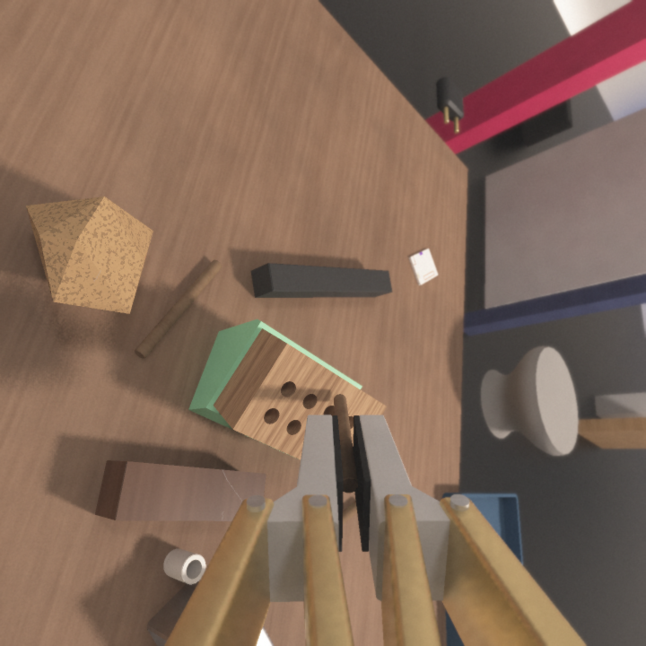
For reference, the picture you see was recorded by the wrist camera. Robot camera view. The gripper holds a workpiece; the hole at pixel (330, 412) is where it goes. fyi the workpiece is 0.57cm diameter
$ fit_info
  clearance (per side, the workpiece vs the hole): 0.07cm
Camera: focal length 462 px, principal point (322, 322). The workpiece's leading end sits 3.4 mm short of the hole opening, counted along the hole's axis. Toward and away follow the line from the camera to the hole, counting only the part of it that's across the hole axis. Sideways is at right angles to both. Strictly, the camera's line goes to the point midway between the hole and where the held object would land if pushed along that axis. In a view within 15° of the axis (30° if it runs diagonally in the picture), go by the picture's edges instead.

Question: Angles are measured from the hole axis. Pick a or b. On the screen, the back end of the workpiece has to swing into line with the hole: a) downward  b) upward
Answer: b
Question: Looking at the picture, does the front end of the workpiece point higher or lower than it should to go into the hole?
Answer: higher
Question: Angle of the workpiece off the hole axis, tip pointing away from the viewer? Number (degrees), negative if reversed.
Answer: +23
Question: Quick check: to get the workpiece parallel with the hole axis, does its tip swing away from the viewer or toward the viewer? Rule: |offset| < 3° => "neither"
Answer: Toward
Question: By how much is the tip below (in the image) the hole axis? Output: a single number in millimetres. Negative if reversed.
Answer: -7.3
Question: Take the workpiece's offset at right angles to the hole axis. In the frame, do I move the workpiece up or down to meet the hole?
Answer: down
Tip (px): (339, 399)
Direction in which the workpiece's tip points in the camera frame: [-0.01, -0.27, 0.96]
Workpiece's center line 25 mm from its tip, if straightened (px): (373, 422)
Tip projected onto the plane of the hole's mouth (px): (335, 396)
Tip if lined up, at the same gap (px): (334, 415)
